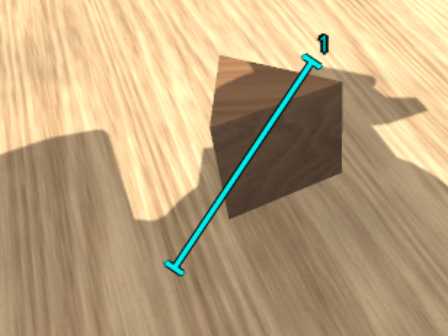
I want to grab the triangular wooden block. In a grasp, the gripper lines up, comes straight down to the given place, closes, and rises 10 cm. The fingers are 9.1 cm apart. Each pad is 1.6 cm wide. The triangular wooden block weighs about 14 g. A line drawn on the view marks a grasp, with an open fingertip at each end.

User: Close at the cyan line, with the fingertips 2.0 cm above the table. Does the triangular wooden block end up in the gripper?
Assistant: Yes.
